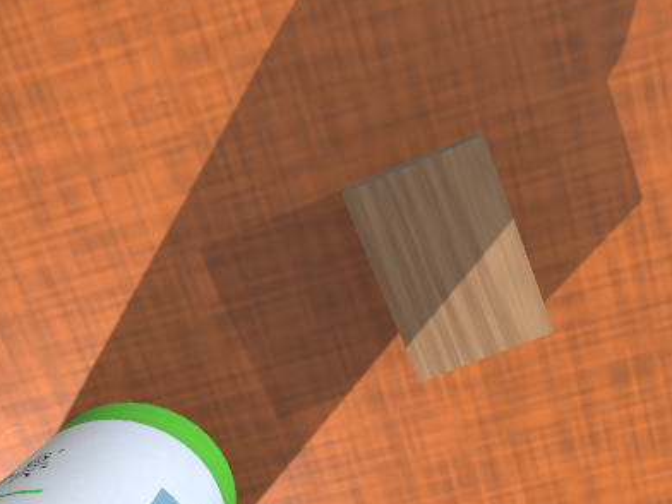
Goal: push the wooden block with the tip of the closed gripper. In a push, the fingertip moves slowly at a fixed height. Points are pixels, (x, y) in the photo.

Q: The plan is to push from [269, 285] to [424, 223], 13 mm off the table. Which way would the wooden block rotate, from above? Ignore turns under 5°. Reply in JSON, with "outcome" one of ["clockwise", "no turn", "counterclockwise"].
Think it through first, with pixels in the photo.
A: In the photo, it goes mostly right.
The center of mass is at [447, 256].
The push's line passes above the center of mass.
Pushing right, above the center of mass, turns it clockwise.
Answer: {"outcome": "clockwise"}
